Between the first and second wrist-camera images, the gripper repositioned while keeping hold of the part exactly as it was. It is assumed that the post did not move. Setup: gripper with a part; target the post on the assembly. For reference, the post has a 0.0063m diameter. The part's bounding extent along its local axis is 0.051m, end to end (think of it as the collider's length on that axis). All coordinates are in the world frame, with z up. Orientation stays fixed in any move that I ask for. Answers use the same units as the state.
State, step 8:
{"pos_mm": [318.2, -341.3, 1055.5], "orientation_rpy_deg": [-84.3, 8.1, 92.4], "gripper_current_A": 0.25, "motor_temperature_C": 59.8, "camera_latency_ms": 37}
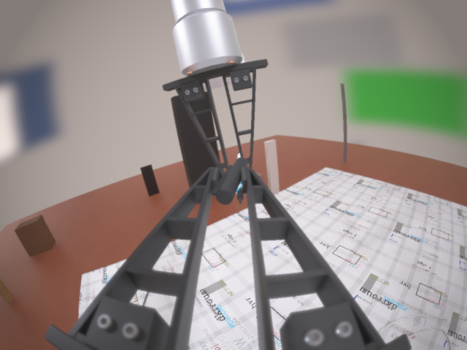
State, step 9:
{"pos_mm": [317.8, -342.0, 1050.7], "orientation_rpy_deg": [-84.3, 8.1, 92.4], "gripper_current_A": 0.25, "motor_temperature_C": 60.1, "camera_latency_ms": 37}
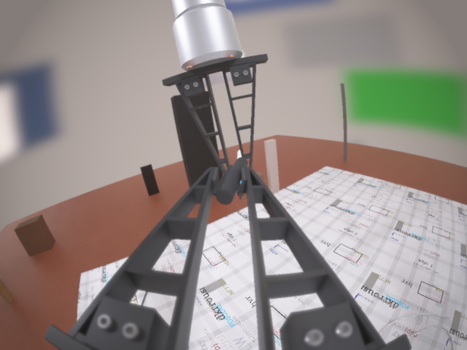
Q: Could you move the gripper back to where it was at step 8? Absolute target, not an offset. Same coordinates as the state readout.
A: [318.2, -341.3, 1055.5]
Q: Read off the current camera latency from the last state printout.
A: 37 ms
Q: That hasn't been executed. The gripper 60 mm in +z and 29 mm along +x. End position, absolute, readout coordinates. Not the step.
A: [346.8, -342.0, 1110.7]
